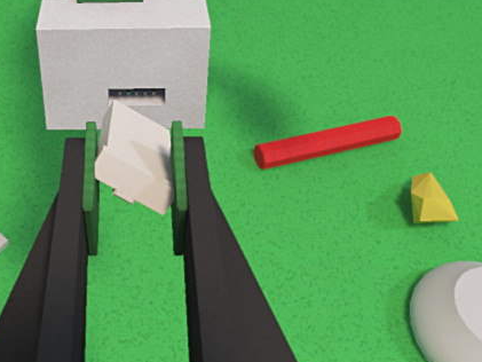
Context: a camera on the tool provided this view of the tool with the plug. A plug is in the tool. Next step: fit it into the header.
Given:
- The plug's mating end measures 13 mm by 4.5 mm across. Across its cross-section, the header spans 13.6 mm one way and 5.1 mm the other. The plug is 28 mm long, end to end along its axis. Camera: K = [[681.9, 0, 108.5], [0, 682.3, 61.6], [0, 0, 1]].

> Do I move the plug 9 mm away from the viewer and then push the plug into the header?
No. Tilt the plug's tail end 19 deg away from the viewer, pivoting on its tip. Turn it 31 deg anticlockwise, as seen from its tail end. Then make that move, and push it straight in.
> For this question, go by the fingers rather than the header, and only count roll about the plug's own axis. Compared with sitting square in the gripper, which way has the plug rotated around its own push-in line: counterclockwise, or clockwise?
It has rotated clockwise, by 31 degrees.
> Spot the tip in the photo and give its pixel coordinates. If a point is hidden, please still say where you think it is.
(136, 123)
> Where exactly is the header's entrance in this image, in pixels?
(136, 97)
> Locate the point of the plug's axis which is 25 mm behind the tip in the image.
(134, 175)
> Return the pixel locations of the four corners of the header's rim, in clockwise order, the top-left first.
(107, 88), (165, 88), (165, 105), (108, 105)
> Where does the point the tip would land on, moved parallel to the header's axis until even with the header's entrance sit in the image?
(135, 65)
